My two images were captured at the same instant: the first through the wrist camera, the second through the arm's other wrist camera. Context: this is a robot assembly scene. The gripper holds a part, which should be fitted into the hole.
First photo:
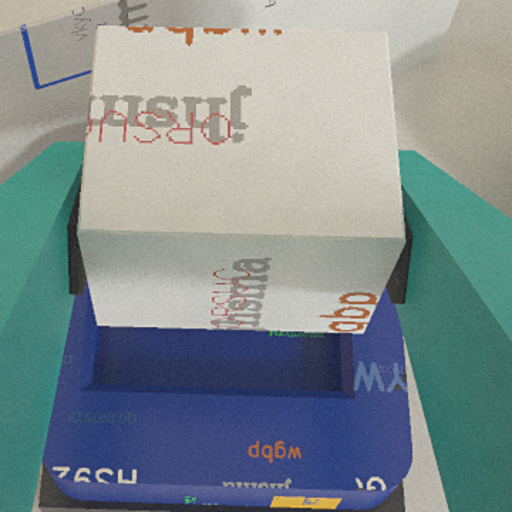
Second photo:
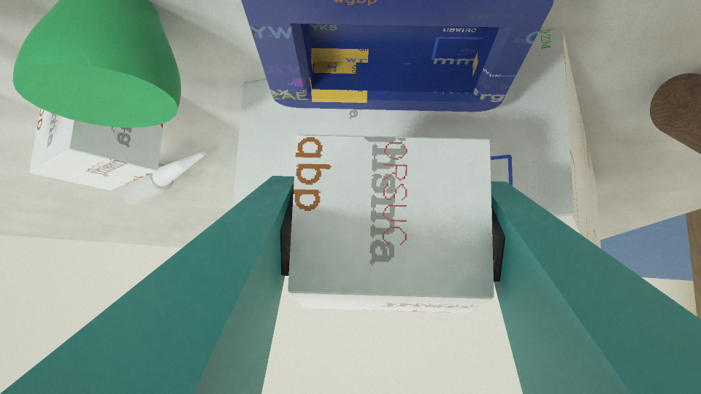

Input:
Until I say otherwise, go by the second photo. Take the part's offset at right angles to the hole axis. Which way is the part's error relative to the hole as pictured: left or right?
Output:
Left

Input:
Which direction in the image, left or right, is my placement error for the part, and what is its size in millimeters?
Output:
Left, 1.3 mm

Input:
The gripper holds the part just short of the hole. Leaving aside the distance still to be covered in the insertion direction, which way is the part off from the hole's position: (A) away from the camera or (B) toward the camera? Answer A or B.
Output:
B

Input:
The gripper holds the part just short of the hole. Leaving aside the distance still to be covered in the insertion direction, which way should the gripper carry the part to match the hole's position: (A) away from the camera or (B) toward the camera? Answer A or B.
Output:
A
